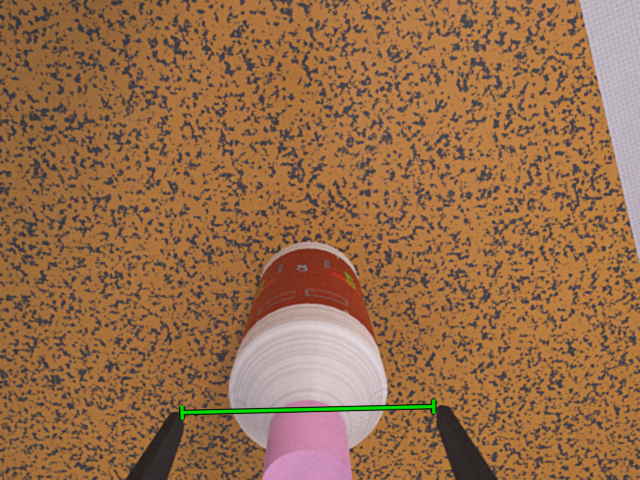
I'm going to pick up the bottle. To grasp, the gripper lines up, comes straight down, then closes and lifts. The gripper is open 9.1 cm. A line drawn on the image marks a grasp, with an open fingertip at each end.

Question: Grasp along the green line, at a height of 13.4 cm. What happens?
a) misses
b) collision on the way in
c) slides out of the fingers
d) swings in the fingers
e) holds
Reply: e
